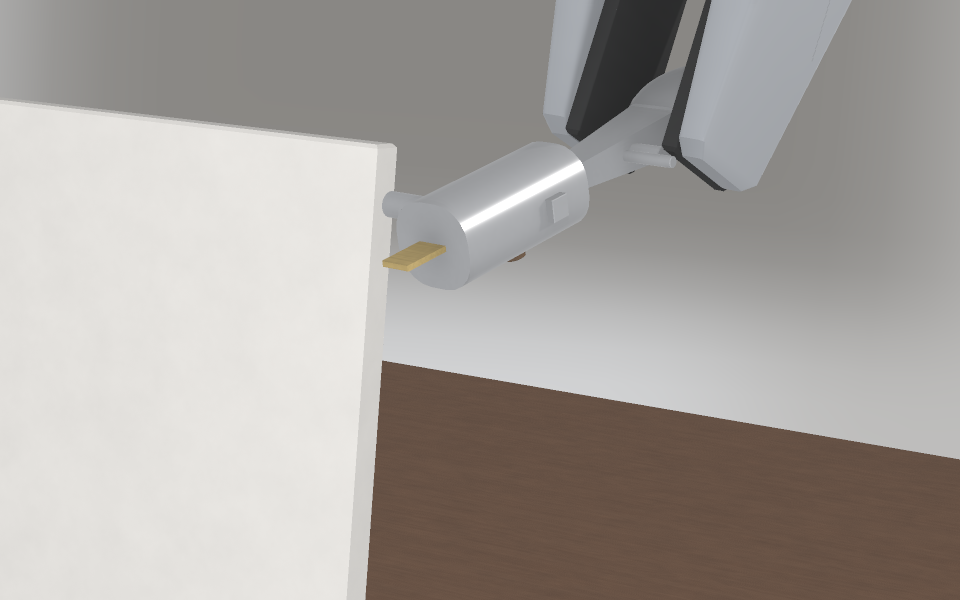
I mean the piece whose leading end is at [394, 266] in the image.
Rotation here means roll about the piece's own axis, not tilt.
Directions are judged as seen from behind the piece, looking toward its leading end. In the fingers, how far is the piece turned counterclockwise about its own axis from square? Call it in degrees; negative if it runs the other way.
-5
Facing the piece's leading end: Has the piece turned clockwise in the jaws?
No
